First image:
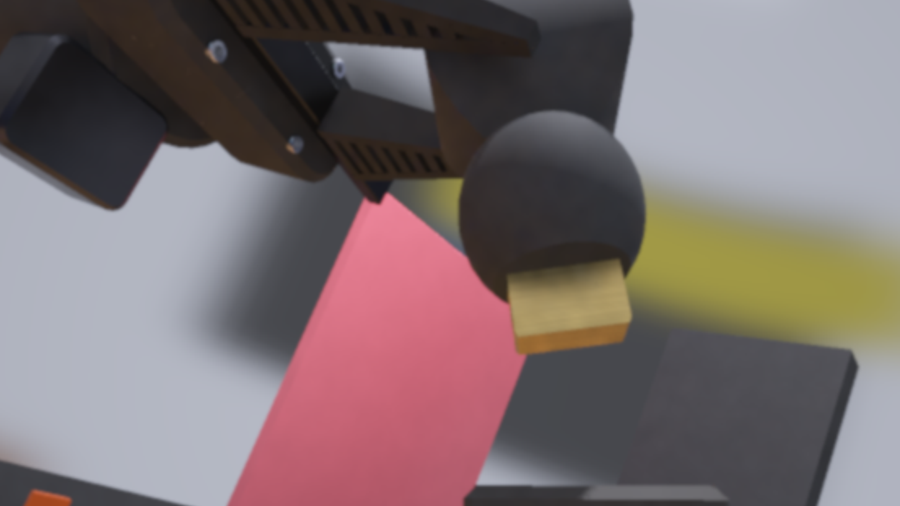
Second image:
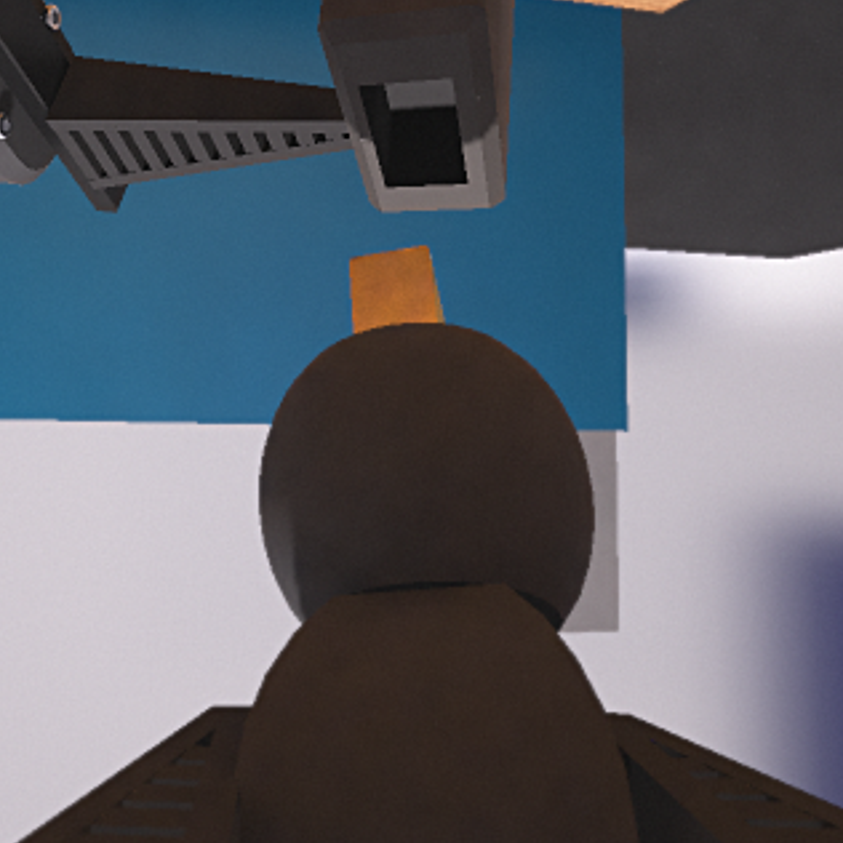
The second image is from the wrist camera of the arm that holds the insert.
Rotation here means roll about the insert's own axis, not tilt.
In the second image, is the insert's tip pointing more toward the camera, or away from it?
away

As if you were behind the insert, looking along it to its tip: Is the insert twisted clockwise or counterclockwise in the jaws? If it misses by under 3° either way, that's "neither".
counterclockwise

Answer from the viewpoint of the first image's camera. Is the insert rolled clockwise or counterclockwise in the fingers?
clockwise
